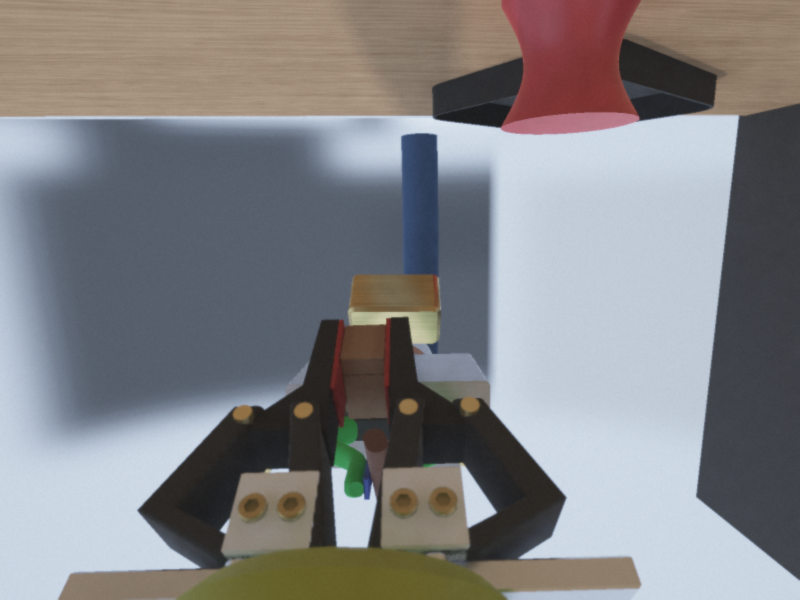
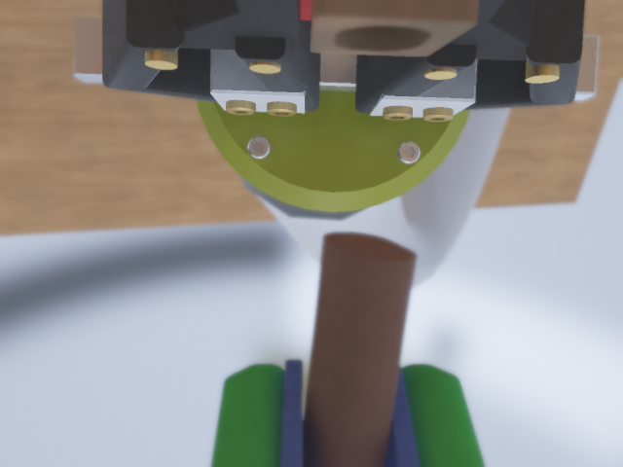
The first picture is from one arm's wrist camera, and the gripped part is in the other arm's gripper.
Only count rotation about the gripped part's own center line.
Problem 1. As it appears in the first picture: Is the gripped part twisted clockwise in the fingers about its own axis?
no

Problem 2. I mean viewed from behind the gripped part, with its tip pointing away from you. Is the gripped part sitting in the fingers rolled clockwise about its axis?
yes
